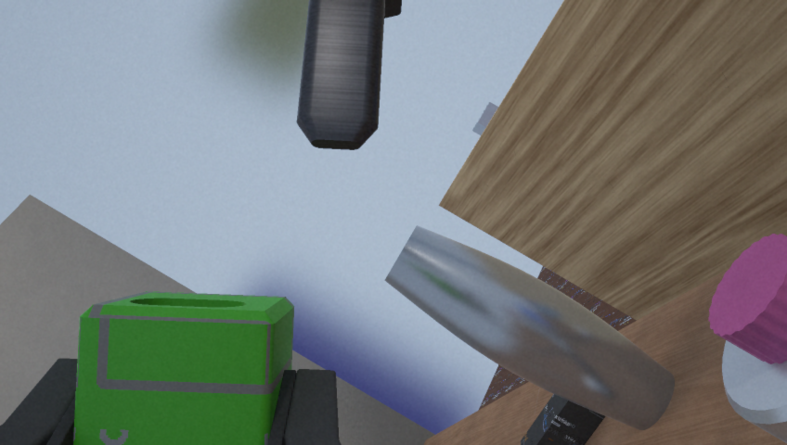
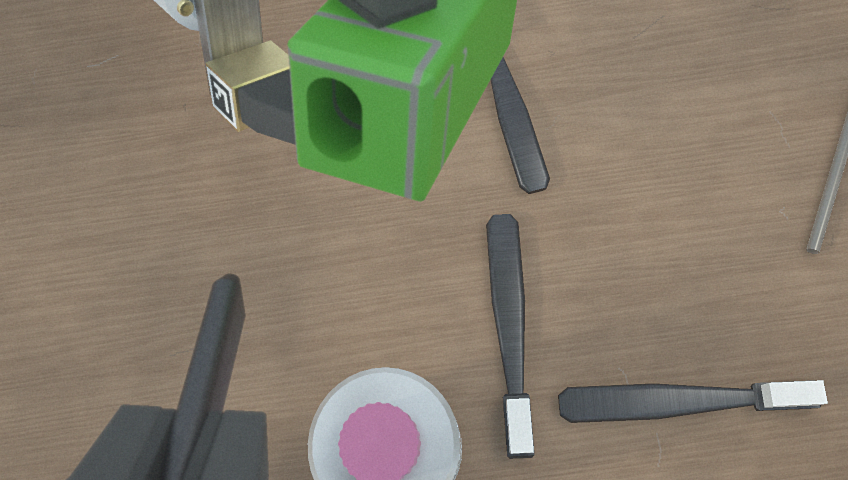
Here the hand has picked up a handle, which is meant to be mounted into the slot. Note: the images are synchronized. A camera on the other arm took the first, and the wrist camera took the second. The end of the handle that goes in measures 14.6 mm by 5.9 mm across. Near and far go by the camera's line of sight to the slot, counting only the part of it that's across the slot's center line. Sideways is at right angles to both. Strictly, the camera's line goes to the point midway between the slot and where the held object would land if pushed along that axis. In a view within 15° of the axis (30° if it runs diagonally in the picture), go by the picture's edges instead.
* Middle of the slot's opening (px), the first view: (189, 302)
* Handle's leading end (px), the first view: (335, 144)
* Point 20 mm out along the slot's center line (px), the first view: (194, 198)
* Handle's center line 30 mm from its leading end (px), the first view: (346, 4)
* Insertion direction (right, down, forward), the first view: [-0.04, 1.00, -0.02]
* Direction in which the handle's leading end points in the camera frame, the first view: [-0.04, 0.94, -0.34]
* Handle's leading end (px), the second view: (233, 286)
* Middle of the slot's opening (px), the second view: (334, 121)
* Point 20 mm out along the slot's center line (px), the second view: (291, 177)
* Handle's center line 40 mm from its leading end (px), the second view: (188, 457)
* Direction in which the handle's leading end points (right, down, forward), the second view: [0.02, -0.72, 0.69]
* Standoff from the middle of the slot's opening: 30.0 mm
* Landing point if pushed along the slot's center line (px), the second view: (296, 200)
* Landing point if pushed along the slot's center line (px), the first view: (328, 314)
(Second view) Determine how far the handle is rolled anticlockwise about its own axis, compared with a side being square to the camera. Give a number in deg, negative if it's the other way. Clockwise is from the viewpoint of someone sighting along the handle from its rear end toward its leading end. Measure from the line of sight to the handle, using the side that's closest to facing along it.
16
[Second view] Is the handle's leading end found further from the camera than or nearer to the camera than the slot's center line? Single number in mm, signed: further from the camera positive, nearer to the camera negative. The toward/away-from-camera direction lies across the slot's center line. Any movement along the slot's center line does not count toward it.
29.3
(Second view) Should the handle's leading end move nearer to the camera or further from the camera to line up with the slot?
Nearer
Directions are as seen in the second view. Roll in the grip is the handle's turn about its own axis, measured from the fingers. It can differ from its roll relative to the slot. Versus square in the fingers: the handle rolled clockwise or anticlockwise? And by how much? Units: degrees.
0°
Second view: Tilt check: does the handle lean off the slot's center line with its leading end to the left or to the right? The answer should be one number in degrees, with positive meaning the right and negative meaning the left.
-17
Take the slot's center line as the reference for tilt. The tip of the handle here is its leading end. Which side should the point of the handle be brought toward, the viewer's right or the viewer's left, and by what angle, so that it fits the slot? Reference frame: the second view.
The viewer's right, 17°
